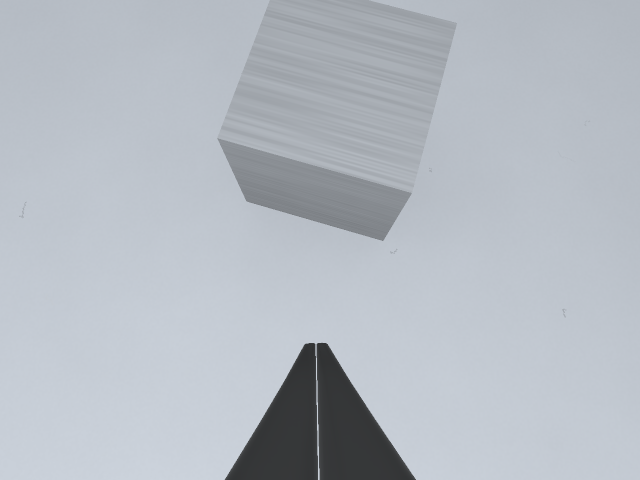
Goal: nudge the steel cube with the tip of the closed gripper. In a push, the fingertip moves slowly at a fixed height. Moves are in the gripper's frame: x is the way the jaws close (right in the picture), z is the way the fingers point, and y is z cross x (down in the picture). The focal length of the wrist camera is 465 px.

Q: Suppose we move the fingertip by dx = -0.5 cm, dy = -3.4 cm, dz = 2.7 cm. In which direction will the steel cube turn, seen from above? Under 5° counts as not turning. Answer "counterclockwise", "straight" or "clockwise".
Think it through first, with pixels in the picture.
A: The push goes from (316, 354) to (289, 161).
In the picture, it goes mostly up.
The center of mass is at (337, 124). Projected to the push's height, it's at (336, 133).
The push's line passes left of the center of mass.
Pushing up, left of the center of mass, turns it clockwise.
Answer: clockwise

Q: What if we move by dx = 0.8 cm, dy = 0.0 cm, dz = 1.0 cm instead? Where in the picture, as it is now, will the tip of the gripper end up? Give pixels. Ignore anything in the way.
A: (350, 326)

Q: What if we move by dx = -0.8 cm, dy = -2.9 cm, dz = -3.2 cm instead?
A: (252, 325)

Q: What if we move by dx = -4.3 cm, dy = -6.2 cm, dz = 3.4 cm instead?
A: (113, 31)
